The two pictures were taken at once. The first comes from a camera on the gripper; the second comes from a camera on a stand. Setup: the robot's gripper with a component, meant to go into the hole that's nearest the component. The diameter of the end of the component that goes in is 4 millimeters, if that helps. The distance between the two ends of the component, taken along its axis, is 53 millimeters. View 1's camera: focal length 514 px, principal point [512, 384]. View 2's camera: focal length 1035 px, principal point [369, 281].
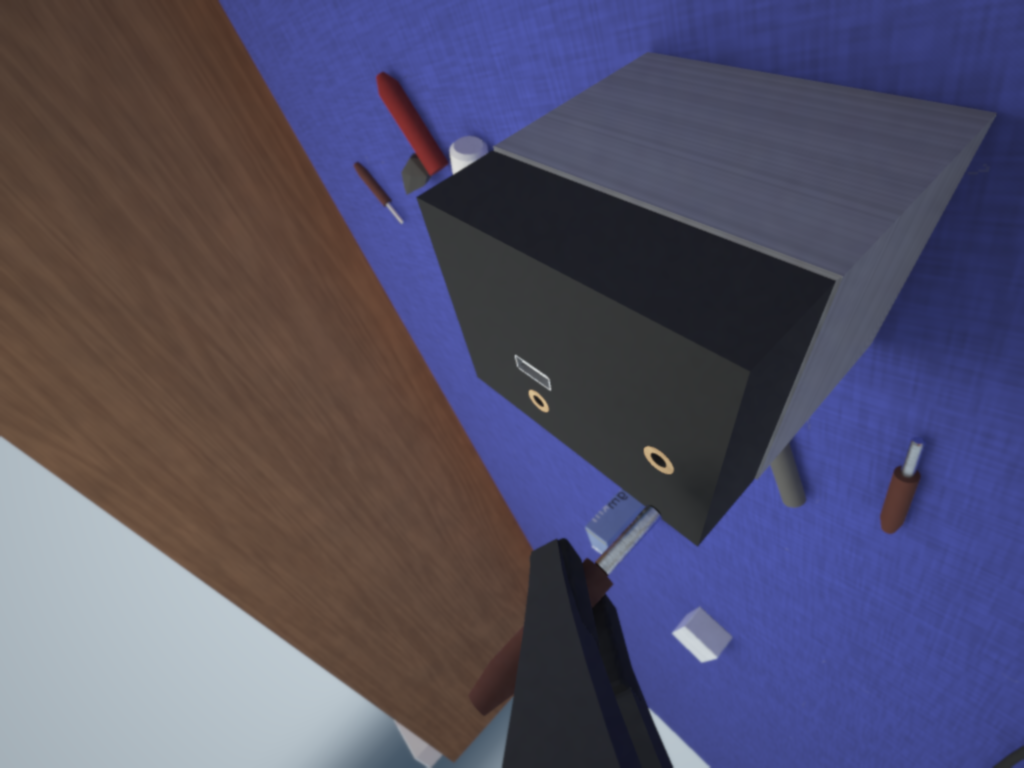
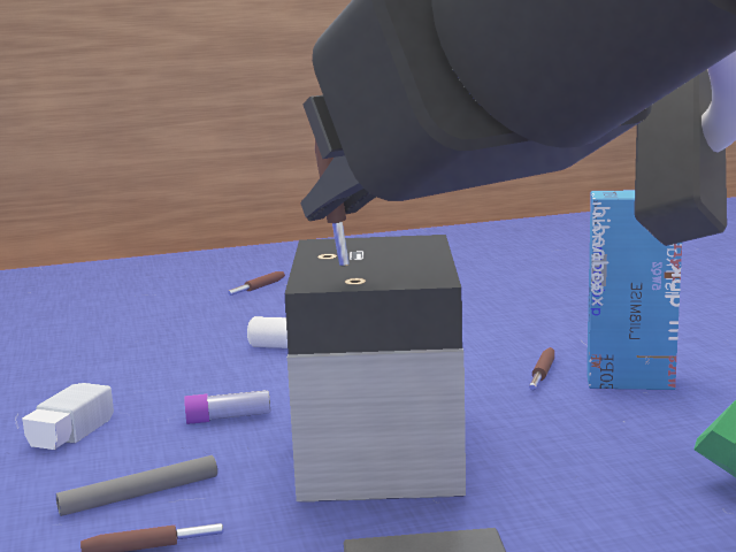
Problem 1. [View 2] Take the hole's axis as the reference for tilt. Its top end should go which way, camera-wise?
Toward the camera.
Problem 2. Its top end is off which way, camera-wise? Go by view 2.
Away from the camera.
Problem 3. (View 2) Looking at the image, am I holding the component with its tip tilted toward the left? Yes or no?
No
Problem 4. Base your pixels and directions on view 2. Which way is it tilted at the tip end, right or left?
right
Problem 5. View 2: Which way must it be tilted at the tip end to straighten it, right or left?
left
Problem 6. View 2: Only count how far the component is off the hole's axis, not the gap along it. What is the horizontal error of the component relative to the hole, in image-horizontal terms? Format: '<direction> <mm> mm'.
left 4.0 mm
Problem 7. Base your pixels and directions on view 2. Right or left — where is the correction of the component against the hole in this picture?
Right
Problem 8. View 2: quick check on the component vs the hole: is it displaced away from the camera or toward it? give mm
toward the camera, 5.8 mm
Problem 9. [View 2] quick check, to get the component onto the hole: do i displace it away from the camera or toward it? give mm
away from the camera, 5.8 mm
